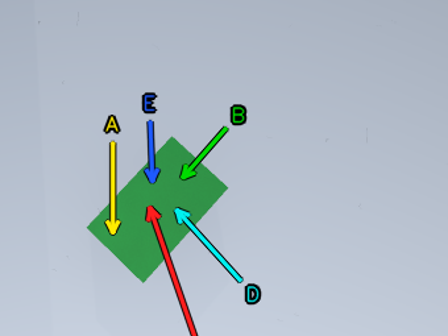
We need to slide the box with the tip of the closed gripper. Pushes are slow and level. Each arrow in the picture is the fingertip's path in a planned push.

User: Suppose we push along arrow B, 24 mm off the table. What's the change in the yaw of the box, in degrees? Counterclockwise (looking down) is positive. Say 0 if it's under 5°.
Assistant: 0
